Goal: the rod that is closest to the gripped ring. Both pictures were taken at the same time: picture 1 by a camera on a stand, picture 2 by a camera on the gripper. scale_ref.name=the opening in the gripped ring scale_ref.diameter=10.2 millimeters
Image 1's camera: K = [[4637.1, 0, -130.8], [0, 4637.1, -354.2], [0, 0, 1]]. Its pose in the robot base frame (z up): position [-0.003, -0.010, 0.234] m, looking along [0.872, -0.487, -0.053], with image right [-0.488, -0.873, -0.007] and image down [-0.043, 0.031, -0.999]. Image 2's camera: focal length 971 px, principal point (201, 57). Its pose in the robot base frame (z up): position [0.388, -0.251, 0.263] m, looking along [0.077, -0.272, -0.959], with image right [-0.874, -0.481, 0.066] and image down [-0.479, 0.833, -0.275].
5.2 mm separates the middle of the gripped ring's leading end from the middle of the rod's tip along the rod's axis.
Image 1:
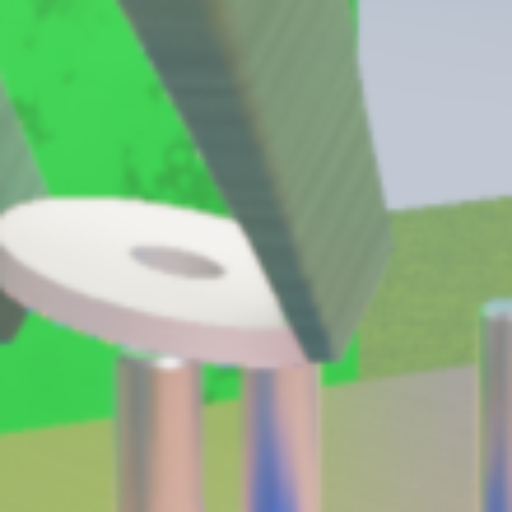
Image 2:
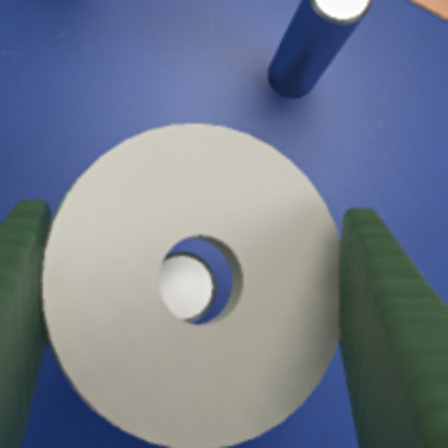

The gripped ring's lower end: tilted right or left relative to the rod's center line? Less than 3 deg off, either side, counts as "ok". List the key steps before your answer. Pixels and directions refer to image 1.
Lower end at (169, 299)
10 mm back along its center line: (188, 205)
If it were straight, that would be at (169, 201)
The difference has a component of 19.3 px right
At about 10.02 px/mm, that's 19.3 / 10.02 = 1.9 mm
Its top leans asin(1.9 / 10) = 11° that way, so its lower end points left
Answer: left
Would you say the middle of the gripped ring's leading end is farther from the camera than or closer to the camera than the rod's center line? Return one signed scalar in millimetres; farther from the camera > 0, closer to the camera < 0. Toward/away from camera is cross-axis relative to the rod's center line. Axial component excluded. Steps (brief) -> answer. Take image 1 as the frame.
Lower end at (169, 299), rod at (158, 351)
Gap along the axis ≈ 5.2 mm
Pushed straight on, it lands at (169, 351)
Its miss has a component of 0.2 px closer to the camera
Scale that way ≈ 2.04 px/mm
Offset = 0.2 / 2.04 = 0.1 mm
Answer: -0.1
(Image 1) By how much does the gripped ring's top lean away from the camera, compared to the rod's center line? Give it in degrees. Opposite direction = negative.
-7
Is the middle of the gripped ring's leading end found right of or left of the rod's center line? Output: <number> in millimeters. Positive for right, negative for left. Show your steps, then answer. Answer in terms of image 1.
Lower end at (169, 299), rod at (158, 351)
Gap along the axis ≈ 5.2 mm
Pushed straight on, it lands at (169, 351)
Its miss has a component of 11.2 px right
Scale that way ≈ 9.98 px/mm
Offset = 11.2 / 9.98 = 1.1 mm
Answer: 1.1
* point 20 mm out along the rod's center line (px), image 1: (157, 153)
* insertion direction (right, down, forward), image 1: [0.01, 1.00, 0.05]
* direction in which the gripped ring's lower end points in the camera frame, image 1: [-0.18, 0.97, 0.17]
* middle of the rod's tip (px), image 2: (181, 287)
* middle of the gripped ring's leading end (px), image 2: (191, 281)
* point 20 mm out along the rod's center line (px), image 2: (190, 278)
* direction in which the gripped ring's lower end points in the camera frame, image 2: [-0.29, 0.26, 0.92]
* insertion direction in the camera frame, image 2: [-0.07, 0.28, 0.96]
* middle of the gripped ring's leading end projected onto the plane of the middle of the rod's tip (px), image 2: (189, 283)
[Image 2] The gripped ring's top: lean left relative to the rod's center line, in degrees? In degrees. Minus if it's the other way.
-13
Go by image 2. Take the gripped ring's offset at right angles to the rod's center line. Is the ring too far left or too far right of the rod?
right
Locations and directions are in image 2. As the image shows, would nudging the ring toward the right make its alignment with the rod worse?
Yes
